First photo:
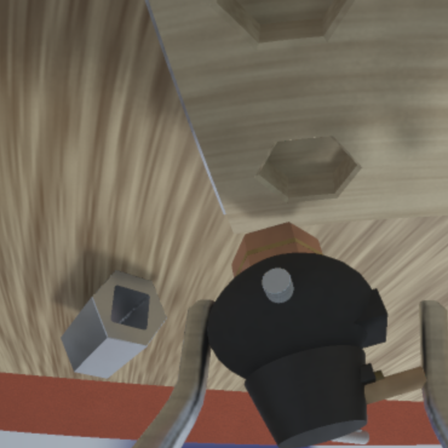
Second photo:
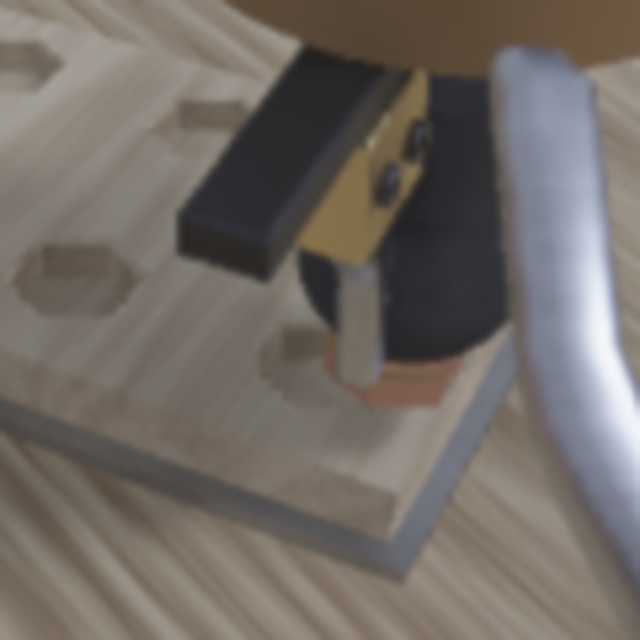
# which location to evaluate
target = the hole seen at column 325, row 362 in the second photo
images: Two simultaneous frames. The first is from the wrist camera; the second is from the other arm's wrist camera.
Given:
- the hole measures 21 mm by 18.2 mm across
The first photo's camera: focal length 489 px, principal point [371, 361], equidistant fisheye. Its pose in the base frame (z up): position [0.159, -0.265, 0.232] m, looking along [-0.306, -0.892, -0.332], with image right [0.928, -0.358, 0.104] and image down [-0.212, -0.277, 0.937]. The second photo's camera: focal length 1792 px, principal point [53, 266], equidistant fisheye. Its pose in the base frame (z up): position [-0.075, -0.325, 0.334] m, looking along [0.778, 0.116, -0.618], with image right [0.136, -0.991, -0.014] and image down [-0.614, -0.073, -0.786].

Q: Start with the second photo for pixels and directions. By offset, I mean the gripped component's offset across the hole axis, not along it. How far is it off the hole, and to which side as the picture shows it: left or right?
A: 9.4 mm to the right
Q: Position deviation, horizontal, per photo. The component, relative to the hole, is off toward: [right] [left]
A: Right
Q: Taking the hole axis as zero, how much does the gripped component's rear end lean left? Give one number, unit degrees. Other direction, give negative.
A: -4
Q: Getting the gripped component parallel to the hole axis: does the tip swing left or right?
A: right
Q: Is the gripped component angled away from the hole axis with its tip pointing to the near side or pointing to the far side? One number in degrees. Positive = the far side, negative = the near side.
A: -10
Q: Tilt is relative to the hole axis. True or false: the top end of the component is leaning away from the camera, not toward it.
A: True
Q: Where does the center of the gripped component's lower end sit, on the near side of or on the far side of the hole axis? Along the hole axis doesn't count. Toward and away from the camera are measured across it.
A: near side
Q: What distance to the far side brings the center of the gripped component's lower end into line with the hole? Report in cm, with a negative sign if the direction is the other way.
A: 1.27
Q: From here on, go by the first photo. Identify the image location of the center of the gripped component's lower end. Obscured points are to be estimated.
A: [273, 248]
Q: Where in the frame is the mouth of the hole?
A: [308, 171]
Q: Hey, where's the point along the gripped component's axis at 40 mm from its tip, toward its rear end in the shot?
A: [318, 420]
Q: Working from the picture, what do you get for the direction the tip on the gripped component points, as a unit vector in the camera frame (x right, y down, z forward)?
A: [-0.29, -0.90, 0.31]
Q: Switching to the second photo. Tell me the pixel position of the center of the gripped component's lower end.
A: [390, 374]
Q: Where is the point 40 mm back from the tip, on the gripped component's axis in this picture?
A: [443, 109]
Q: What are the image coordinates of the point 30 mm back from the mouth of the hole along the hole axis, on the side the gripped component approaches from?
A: [343, 197]
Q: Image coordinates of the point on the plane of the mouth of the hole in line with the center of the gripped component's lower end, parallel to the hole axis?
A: [382, 428]
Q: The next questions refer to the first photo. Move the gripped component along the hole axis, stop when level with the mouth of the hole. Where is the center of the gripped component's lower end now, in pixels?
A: [273, 212]
